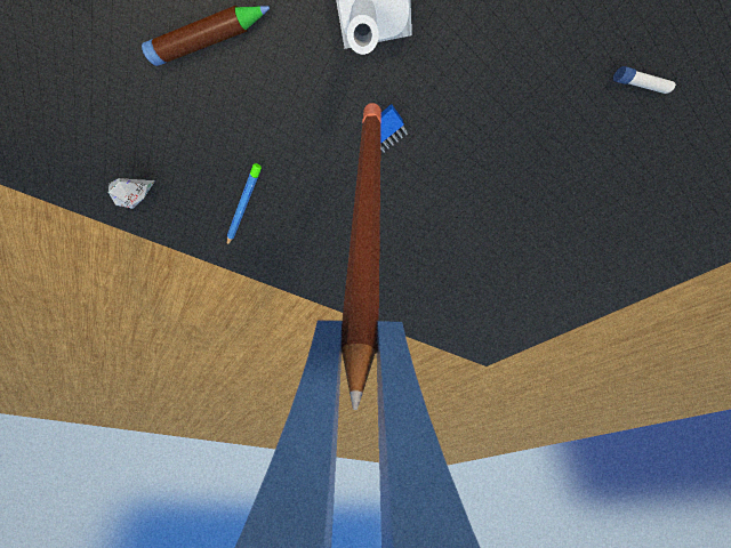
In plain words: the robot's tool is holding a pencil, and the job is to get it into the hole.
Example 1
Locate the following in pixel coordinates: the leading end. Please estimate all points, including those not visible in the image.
(372, 111)
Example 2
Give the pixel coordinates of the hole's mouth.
(362, 35)
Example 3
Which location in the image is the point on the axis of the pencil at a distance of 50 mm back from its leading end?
(369, 162)
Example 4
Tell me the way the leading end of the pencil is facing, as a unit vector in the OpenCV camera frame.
[0.04, -0.76, 0.65]
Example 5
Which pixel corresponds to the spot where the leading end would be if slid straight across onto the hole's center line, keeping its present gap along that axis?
(362, 48)
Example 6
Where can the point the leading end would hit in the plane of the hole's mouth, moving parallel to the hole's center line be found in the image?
(371, 92)
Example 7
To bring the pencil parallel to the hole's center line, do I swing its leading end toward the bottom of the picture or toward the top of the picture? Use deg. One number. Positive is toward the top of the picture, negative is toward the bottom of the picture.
-1
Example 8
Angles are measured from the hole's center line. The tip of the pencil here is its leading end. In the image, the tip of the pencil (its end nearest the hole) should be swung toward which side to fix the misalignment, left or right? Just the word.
left
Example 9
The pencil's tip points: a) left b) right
b
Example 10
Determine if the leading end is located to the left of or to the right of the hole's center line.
Right
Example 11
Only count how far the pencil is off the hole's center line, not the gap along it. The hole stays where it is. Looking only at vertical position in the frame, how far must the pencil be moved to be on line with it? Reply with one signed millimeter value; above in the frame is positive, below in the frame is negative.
+26.5 mm
